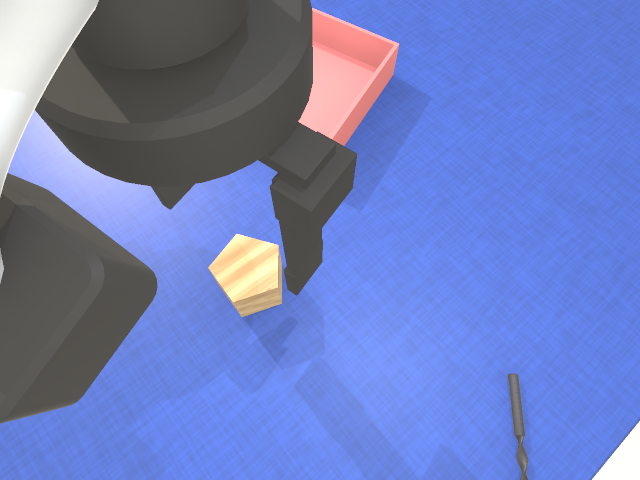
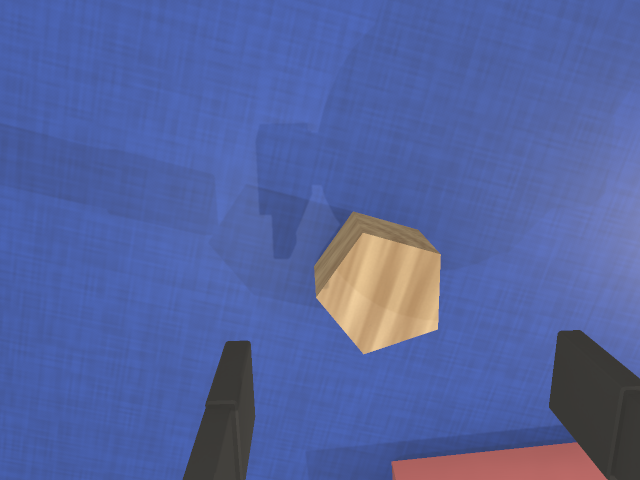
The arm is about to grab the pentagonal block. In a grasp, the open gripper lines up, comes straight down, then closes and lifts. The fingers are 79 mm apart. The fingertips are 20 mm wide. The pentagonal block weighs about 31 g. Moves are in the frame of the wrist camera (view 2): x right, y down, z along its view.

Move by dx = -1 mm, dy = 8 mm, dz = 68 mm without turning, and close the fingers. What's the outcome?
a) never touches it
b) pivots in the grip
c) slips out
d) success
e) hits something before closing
c

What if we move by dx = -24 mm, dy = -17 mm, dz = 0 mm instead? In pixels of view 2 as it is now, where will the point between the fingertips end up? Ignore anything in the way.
[314, 308]

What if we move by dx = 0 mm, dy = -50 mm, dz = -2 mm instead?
[404, 183]
